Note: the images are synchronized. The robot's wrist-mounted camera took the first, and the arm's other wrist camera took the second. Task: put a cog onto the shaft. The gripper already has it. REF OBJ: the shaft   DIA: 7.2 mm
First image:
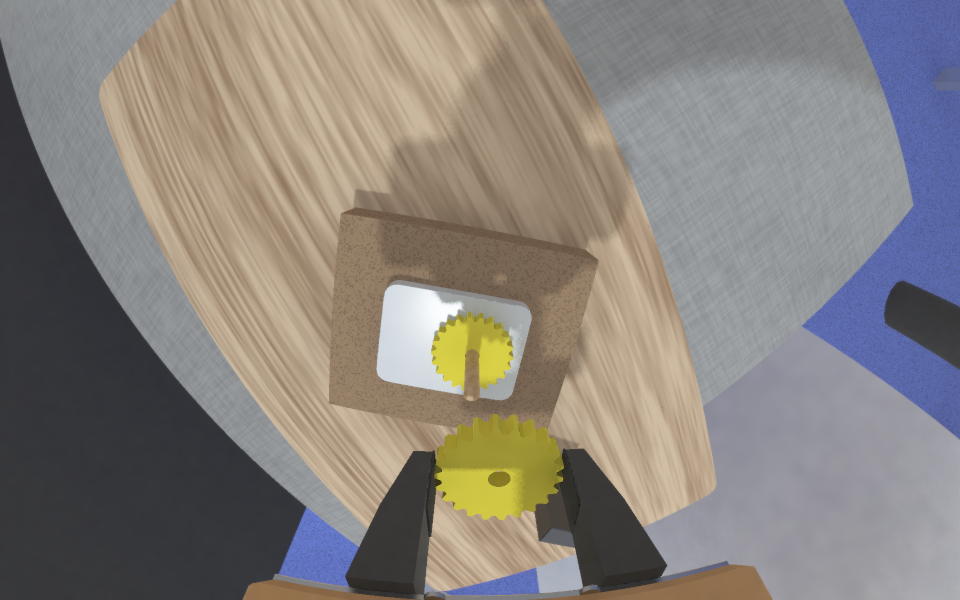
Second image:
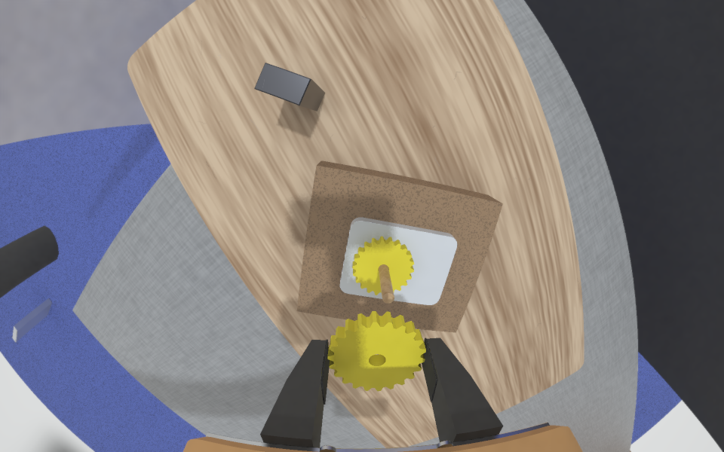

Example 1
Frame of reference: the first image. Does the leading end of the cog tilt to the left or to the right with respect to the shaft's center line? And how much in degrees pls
0°
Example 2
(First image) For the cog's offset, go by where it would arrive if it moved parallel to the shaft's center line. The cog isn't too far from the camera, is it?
Yes, it is.
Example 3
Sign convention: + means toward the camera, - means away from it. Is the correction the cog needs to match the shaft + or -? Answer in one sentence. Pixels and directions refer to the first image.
The correction is +.
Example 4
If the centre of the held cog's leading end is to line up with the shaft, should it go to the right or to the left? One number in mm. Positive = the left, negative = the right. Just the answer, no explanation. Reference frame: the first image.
9.5
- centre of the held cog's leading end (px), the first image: (498, 464)
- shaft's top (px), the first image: (471, 396)
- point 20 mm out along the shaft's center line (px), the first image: (471, 422)
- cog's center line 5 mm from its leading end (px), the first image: (498, 473)
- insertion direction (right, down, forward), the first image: [0.00, -0.33, 0.95]
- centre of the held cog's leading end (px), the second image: (376, 348)
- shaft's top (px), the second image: (388, 299)
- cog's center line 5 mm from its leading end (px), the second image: (376, 356)
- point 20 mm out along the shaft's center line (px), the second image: (391, 319)
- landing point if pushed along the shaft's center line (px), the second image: (372, 298)
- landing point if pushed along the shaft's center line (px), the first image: (493, 397)
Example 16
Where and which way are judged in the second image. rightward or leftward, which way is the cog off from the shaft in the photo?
leftward
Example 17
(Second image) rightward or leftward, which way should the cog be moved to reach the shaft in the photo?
rightward
